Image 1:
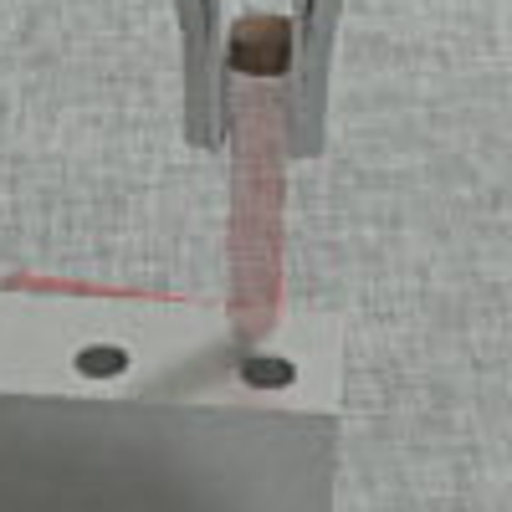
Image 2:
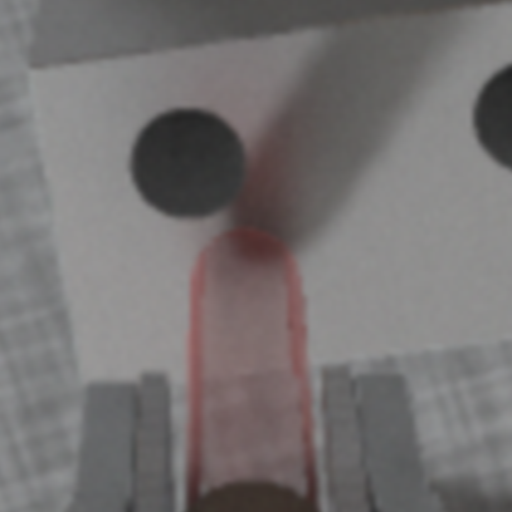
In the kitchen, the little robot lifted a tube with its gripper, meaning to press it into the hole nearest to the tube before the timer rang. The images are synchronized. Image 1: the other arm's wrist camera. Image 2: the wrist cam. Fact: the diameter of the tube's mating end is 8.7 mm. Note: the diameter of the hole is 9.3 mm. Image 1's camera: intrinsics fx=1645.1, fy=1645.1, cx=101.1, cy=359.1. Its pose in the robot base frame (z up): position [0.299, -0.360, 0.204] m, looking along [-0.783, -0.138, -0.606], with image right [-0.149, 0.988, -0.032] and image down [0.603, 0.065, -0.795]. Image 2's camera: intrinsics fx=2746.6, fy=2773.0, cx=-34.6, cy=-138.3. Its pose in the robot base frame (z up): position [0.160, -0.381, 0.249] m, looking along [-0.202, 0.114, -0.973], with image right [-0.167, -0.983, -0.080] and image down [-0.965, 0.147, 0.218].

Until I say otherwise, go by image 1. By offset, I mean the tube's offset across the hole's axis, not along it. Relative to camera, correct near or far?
Near
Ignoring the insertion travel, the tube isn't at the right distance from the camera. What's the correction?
Bring it closer to the camera.
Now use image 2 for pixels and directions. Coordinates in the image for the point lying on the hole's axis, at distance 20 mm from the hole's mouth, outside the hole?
(187, 255)
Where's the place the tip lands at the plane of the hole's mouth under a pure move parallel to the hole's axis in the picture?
(245, 260)
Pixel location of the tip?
(245, 265)
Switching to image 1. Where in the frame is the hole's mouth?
(268, 372)
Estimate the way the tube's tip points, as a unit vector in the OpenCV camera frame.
[0.02, 0.79, 0.61]
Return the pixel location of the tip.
(252, 333)
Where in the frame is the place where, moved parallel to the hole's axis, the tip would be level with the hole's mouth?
(252, 339)
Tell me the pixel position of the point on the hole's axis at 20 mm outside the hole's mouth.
(272, 268)
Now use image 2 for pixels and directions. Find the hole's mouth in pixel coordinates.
(188, 164)
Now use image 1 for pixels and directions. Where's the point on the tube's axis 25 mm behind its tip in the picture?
(257, 203)
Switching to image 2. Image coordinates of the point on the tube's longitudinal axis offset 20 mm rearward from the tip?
(248, 366)
